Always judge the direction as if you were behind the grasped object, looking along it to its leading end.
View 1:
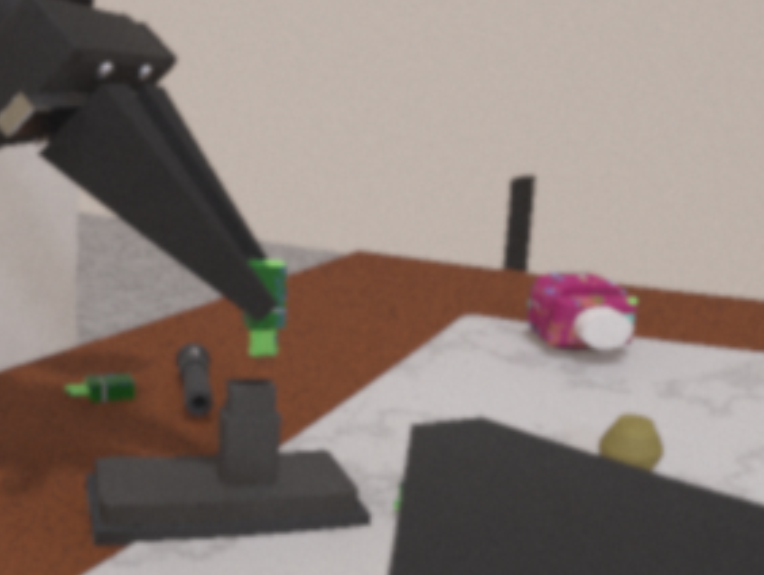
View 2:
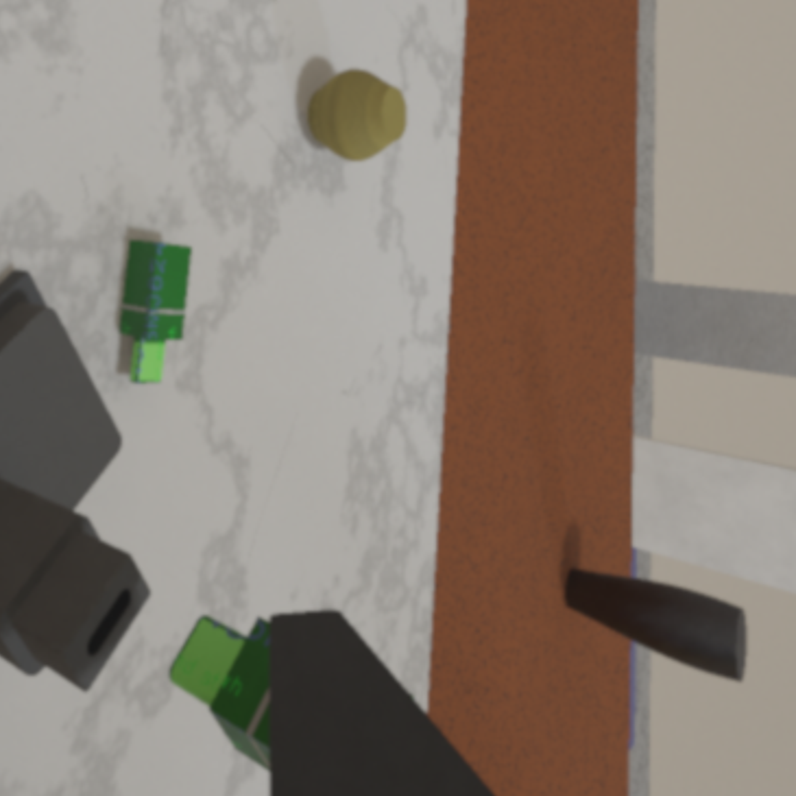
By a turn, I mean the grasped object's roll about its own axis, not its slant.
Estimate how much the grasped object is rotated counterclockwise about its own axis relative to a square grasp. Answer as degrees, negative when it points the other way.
29
